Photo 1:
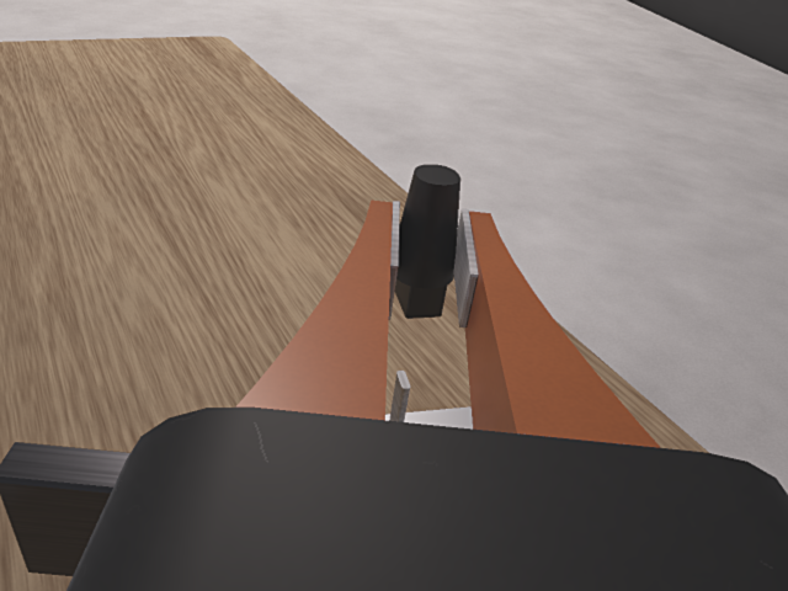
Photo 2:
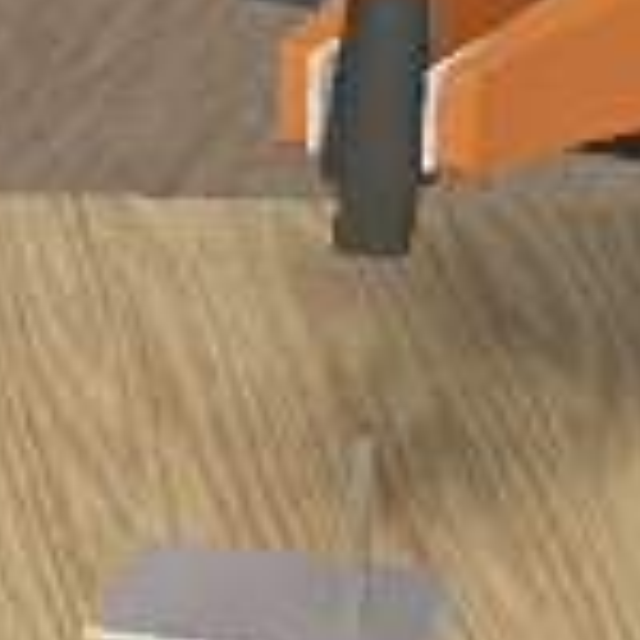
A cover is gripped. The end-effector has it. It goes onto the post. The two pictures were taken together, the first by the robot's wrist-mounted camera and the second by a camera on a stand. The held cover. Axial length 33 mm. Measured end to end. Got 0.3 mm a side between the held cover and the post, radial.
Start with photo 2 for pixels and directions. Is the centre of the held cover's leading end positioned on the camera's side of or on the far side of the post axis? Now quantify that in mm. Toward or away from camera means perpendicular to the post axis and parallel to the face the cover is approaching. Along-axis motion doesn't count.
0.2 mm to the camera's side

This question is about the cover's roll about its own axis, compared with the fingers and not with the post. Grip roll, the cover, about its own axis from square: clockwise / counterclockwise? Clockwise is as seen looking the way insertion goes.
counterclockwise
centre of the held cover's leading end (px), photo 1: [416, 301]
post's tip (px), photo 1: [403, 379]
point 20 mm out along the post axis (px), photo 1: [413, 318]
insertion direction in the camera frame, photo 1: [-0.10, 0.81, 0.57]
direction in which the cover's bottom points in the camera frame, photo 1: [-0.10, 0.81, 0.57]
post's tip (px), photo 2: [365, 430]
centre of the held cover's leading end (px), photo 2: [374, 242]
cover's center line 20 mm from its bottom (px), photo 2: [382, 89]
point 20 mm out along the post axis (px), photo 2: [373, 280]
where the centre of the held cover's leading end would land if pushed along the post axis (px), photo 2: [364, 430]
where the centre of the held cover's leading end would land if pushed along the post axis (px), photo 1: [403, 378]
